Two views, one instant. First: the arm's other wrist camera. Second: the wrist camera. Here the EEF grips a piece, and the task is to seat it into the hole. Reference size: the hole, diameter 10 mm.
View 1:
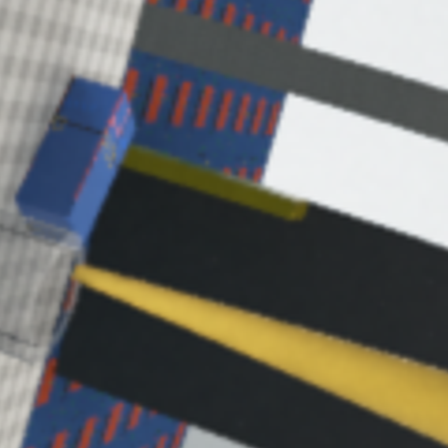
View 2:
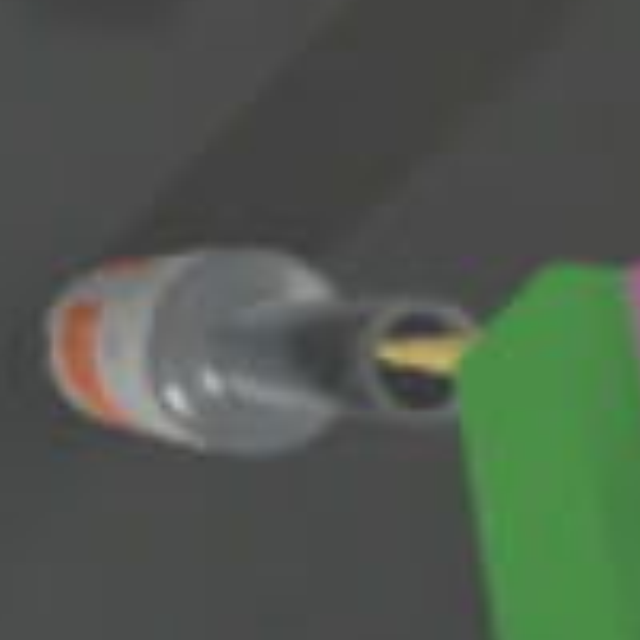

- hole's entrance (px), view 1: [54, 299]
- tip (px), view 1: [76, 271]
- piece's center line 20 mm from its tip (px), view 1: [278, 344]
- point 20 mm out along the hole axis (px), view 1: [248, 368]
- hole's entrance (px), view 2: [423, 361]
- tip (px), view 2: [385, 351]
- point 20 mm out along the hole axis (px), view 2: [517, 366]
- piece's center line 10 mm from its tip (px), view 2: [428, 353]
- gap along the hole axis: 2 mm
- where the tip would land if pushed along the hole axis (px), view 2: [375, 350]
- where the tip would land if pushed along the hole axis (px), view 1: [52, 263]
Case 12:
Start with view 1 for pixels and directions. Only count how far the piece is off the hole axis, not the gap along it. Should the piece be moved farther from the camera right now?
Yes
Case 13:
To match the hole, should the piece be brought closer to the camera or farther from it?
Farther
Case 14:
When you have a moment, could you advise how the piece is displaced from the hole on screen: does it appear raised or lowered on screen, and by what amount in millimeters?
Raised, 3 mm
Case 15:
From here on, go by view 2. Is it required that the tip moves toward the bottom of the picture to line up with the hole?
yes
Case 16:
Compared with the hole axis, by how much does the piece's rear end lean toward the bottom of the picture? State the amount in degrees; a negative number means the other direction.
0
